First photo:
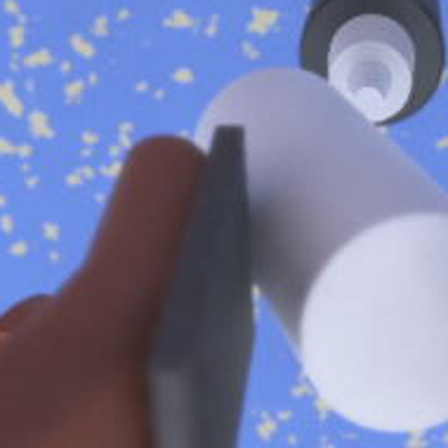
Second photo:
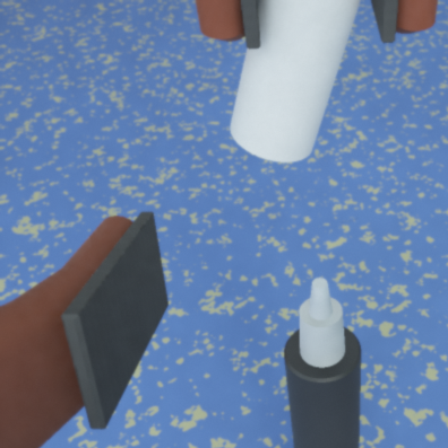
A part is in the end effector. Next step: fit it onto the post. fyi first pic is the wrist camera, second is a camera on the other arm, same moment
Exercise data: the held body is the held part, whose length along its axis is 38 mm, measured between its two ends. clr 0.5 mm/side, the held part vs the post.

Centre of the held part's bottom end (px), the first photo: (276, 150)
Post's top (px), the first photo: (368, 101)
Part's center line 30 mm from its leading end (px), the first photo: (378, 278)
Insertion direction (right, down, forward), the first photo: [0.00, -0.35, 0.94]
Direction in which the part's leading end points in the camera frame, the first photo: [-0.30, -0.35, 0.89]
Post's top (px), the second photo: (319, 283)
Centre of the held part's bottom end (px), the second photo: (271, 137)
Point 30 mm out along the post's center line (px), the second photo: (314, 160)
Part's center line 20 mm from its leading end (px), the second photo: (300, 30)
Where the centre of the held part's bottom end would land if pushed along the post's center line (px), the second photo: (284, 272)
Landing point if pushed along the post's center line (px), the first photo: (301, 64)
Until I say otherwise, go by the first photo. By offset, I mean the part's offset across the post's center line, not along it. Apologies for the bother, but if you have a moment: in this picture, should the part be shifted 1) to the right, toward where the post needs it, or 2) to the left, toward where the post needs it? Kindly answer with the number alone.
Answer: 1
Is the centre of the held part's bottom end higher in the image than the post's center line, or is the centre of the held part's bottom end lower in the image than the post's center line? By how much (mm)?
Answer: Higher, 4.0 mm
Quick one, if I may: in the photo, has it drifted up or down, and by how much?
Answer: Up, 4.0 mm
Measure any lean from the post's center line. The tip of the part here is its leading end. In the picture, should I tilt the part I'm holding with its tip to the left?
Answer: No
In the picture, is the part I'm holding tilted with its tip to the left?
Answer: Yes
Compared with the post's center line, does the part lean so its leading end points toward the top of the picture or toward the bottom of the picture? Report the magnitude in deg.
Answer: Up, 1°
